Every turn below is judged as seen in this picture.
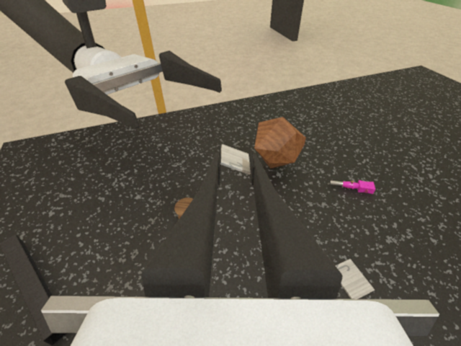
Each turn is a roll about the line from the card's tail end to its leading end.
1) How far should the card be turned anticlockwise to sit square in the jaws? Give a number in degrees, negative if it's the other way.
21

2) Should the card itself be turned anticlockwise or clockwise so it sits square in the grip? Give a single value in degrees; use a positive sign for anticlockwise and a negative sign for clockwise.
21
